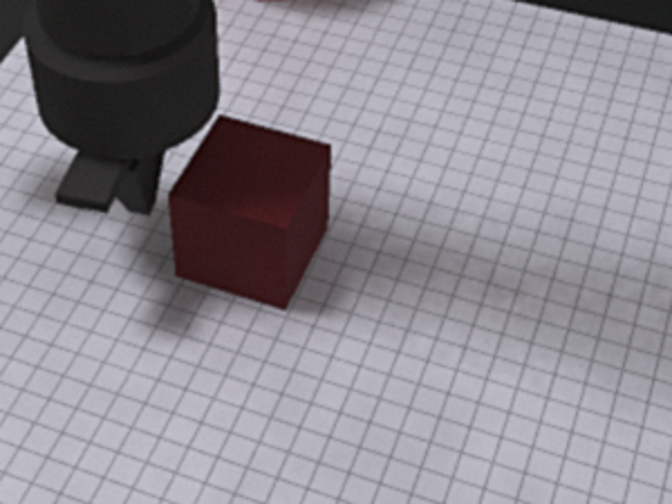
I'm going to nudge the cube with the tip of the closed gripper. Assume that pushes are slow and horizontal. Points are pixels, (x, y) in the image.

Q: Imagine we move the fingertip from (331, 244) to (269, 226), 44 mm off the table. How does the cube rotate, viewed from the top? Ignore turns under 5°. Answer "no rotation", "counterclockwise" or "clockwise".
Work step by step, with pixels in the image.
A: In the image, it goes mostly left.
The center of mass is at (252, 211). Projected to the push's height, it's at (251, 176).
The push's line passes below the center of mass.
Pushing left, below the center of mass, turns it clockwise.
Answer: clockwise
